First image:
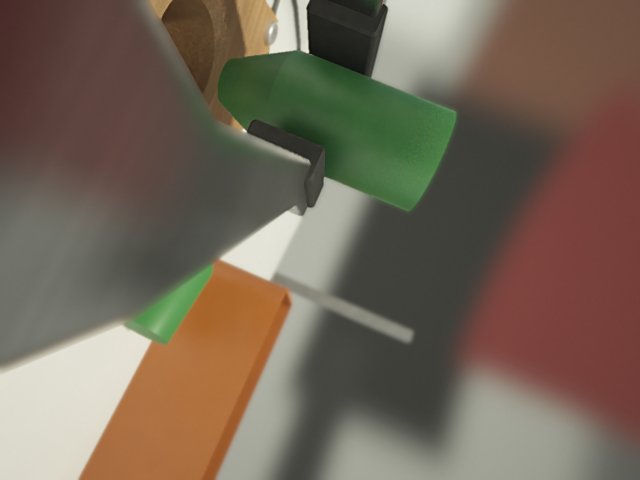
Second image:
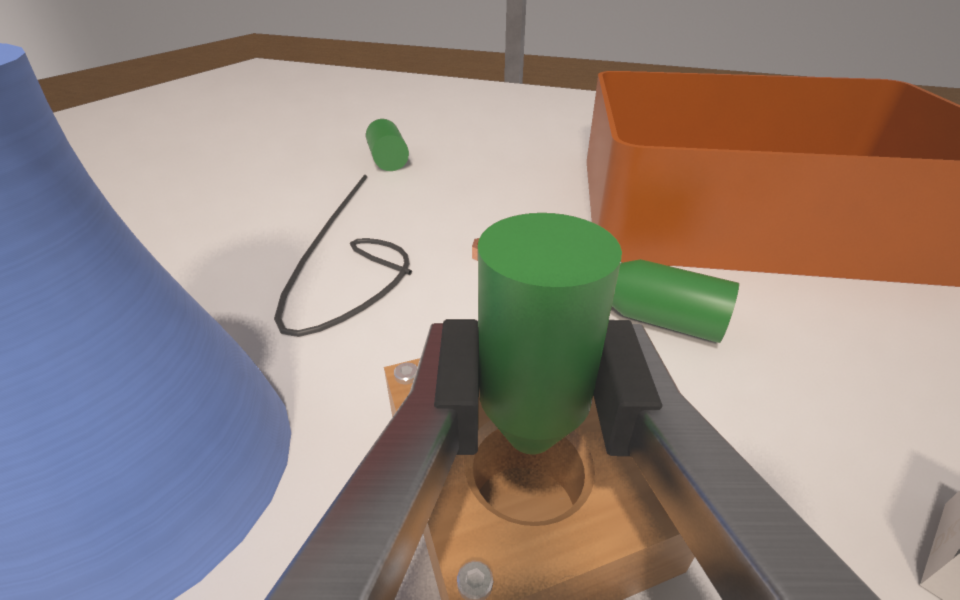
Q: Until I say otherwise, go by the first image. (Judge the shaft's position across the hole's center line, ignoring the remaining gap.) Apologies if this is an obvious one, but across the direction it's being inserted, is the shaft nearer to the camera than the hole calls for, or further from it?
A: further
